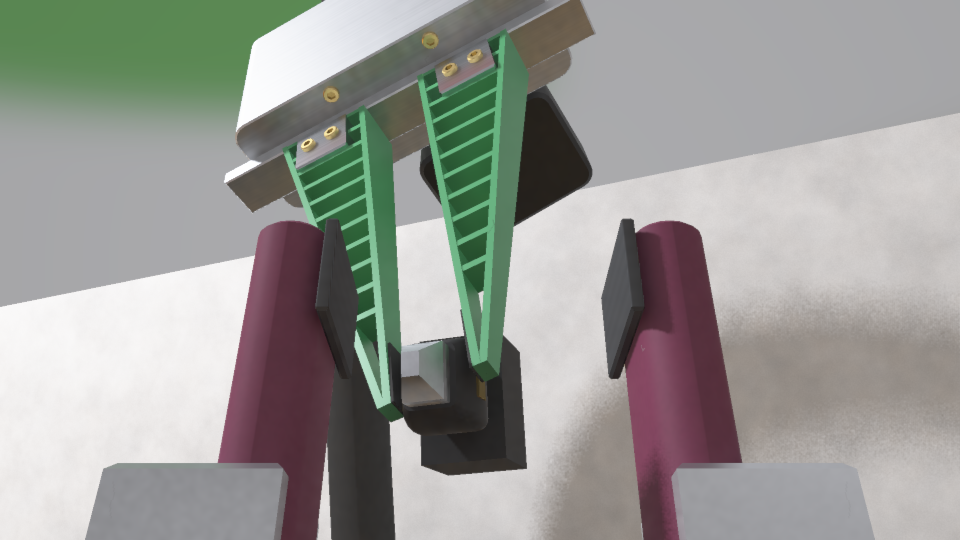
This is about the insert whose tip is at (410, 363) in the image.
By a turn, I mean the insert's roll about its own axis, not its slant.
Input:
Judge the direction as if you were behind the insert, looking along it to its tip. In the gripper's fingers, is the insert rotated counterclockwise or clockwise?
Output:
counterclockwise
